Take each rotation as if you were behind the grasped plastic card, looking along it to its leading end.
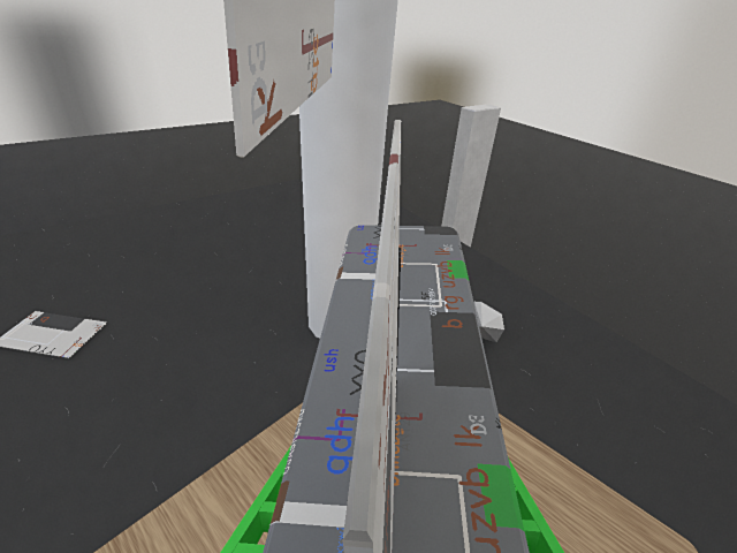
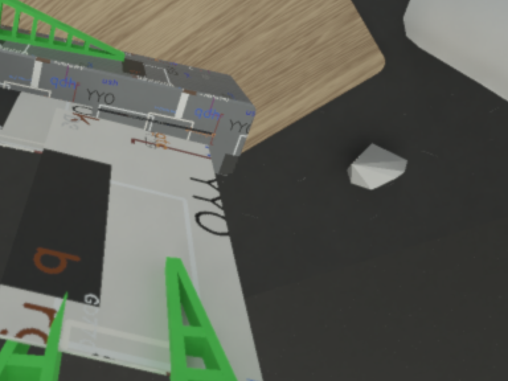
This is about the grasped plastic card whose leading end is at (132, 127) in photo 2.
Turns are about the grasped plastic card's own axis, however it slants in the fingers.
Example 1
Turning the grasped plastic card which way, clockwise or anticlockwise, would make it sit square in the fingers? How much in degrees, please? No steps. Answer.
Anticlockwise, 13.0°
